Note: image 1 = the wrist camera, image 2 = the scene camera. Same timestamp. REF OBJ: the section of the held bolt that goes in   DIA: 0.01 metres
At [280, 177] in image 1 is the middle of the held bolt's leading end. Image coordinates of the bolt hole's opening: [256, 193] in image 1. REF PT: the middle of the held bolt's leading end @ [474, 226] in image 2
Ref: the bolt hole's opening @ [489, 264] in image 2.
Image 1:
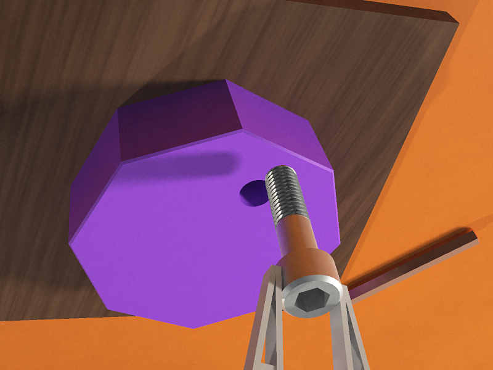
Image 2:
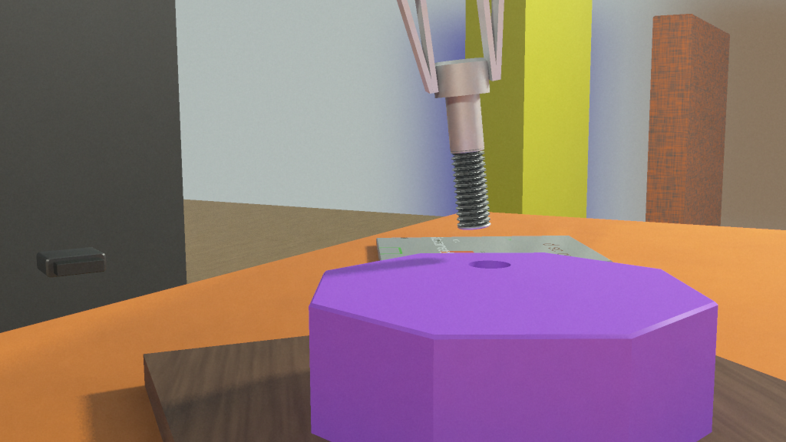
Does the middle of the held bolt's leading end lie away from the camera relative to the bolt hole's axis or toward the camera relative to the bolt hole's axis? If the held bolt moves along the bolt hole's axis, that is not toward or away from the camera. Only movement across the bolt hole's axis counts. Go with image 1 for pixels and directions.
Toward

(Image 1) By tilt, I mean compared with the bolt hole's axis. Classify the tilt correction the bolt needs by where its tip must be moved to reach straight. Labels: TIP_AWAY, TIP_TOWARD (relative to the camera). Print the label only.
TIP_TOWARD

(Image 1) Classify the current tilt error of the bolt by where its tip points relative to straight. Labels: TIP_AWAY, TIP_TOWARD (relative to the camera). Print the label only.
TIP_AWAY

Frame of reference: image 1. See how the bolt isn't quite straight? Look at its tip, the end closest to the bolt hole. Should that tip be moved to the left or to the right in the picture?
Left
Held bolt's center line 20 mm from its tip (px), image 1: [291, 222]
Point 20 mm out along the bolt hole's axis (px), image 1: [270, 237]
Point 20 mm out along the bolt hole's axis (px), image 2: [490, 191]
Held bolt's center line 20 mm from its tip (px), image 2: [467, 157]
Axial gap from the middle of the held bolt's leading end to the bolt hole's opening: 0.008 m
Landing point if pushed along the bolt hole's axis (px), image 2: [473, 255]
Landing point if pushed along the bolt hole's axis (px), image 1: [273, 160]
